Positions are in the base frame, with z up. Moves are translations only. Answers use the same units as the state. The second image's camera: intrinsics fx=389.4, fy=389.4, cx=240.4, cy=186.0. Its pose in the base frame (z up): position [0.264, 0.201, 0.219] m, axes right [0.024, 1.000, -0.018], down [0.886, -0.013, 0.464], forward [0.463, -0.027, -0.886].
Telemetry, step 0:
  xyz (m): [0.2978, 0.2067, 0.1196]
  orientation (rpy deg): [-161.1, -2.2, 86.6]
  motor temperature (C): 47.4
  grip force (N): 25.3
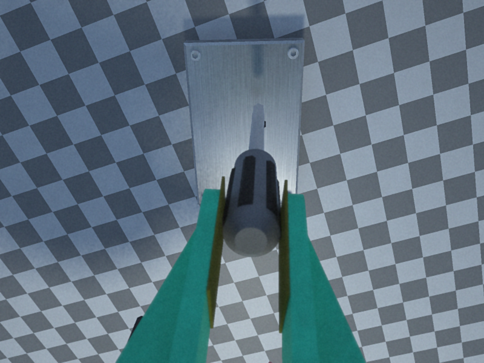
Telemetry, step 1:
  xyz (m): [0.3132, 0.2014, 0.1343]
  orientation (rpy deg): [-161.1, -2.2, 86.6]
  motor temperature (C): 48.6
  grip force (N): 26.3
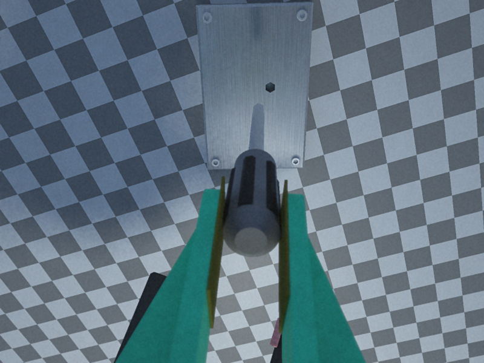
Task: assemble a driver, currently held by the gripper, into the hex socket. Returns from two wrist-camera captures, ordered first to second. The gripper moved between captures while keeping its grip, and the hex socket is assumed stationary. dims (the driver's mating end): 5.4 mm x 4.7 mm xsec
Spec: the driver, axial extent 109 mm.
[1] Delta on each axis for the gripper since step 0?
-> [0.0154, -0.0053, 0.0147]
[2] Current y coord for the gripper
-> 0.2014 m
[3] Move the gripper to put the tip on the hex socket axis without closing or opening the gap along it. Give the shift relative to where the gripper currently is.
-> [-0.0031, 0.0069, 0.0000]
